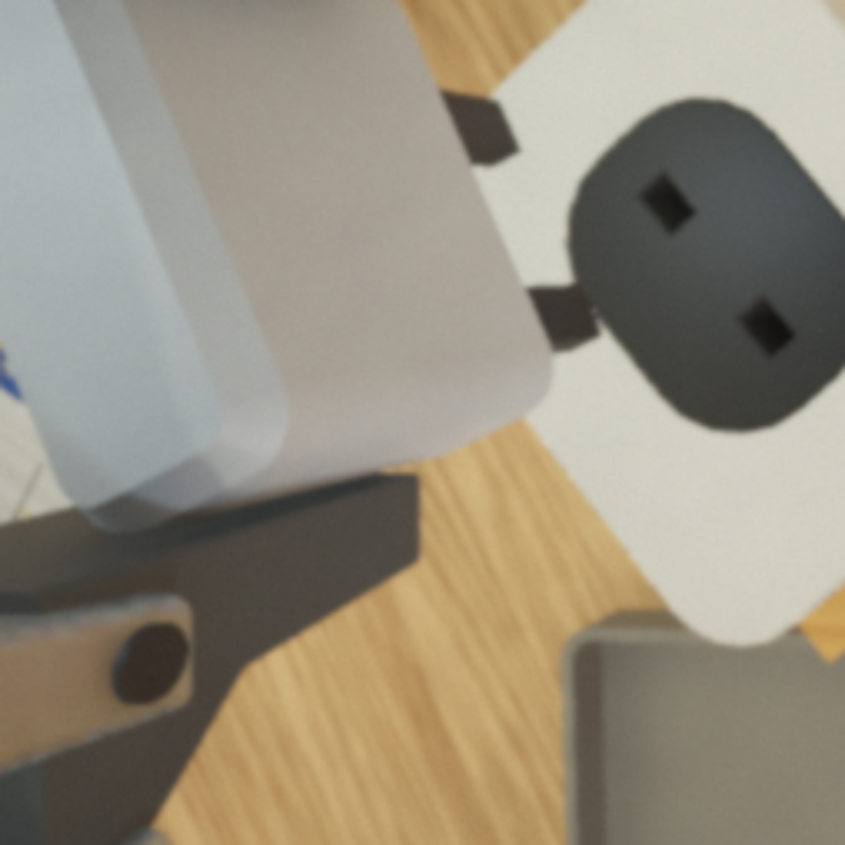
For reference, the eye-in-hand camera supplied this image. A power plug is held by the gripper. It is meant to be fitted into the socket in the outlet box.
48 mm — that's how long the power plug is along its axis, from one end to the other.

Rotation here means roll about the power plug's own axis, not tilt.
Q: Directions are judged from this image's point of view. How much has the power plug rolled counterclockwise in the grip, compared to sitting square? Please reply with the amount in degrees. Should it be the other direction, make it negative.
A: 26

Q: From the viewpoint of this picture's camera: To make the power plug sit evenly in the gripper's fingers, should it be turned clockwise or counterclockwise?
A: Clockwise
